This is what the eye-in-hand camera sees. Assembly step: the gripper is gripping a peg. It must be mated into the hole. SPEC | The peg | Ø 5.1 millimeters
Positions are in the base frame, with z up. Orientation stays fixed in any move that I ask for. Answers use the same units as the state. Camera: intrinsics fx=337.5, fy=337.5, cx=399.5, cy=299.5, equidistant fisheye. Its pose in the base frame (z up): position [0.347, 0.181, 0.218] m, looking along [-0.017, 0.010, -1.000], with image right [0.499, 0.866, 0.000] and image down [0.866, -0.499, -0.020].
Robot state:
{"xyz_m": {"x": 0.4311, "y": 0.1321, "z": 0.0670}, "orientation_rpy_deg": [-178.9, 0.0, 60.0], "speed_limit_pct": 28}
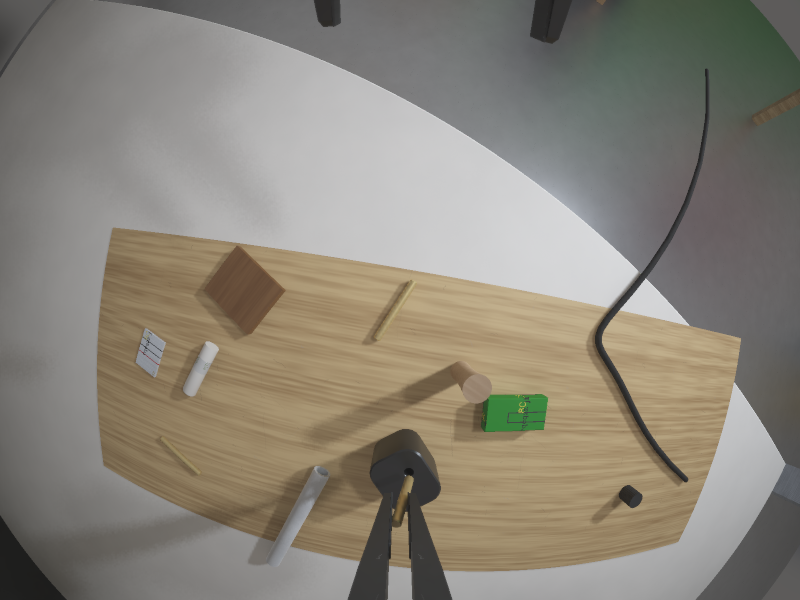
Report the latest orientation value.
[-178.9, 0.0, 60.0]
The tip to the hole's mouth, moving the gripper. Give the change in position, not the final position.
{"x": 0.0007, "y": -0.0005, "z": -0.0096}
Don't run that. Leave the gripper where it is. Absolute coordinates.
{"x": 0.4311, "y": 0.1321, "z": 0.0670}
